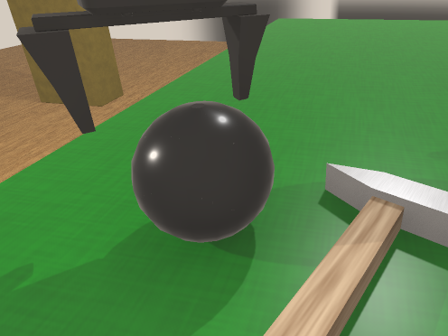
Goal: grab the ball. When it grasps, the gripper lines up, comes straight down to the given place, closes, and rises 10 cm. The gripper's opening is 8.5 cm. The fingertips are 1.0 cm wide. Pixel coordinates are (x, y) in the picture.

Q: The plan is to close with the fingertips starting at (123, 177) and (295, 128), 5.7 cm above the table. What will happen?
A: It slips out of the fingers as they lift.
